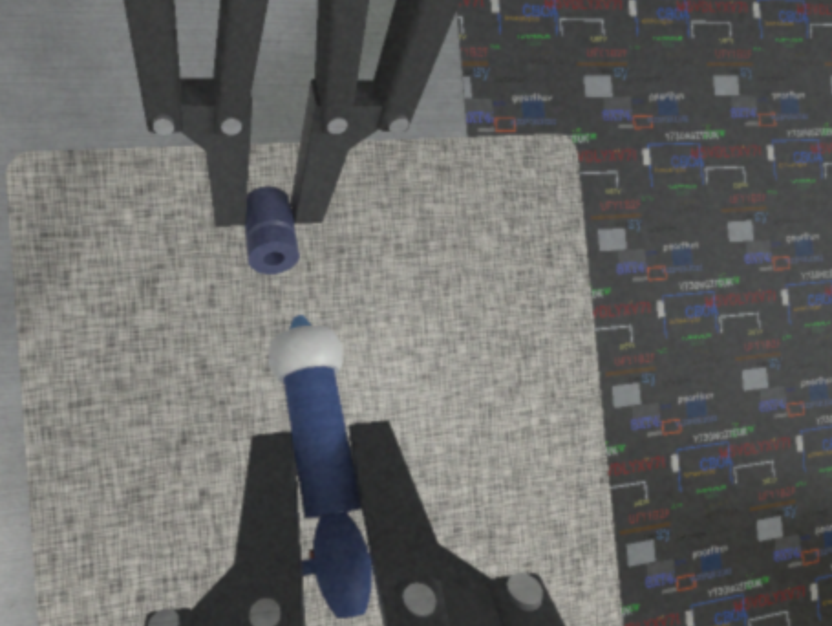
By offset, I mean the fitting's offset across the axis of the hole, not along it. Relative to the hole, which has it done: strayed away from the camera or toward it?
toward

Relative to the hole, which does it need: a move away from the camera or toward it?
away

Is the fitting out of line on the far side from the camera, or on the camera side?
On the camera side, 8.6 mm.

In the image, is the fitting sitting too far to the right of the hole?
Yes

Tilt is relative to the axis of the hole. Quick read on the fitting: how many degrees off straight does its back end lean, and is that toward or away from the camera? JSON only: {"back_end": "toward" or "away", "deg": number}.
{"back_end": "away", "deg": 8}

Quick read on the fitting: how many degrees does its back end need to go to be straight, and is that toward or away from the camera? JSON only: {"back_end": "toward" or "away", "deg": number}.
{"back_end": "toward", "deg": 8}

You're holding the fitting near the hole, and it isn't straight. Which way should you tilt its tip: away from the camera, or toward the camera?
away
